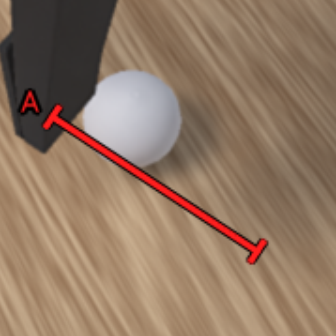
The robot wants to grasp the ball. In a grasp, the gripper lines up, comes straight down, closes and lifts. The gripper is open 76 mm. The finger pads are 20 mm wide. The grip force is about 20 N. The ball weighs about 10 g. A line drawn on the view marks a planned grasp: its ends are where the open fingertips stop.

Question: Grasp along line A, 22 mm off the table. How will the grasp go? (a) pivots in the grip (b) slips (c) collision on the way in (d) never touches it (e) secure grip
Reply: b
